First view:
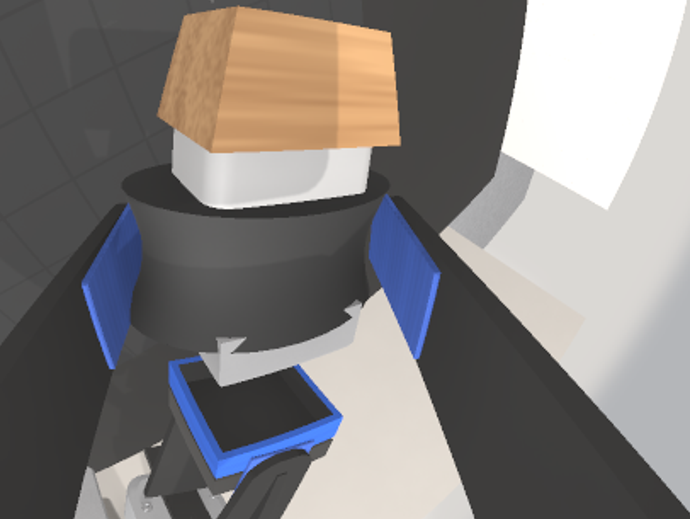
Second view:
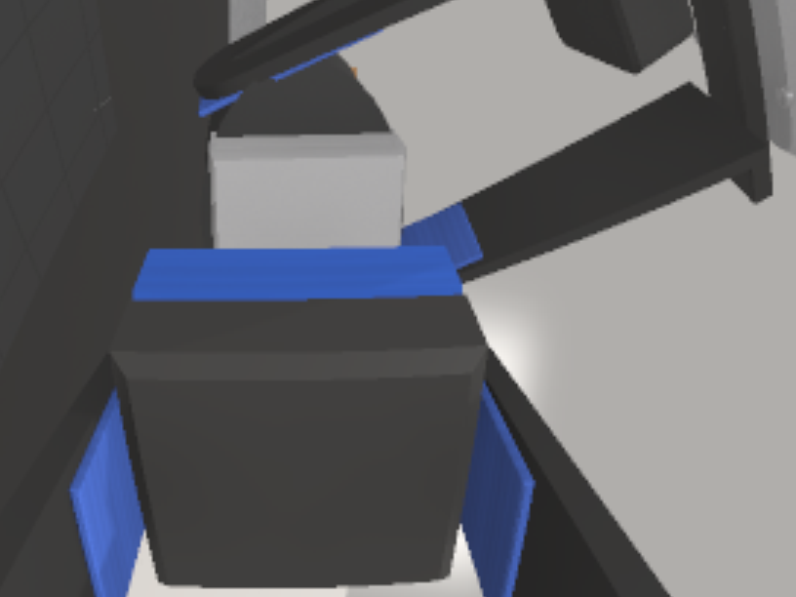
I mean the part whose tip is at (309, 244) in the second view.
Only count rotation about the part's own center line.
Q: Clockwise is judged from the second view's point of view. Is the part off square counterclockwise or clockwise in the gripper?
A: clockwise

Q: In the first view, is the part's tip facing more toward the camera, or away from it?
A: away

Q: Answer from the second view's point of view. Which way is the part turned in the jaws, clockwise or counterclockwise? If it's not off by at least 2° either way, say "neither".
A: clockwise
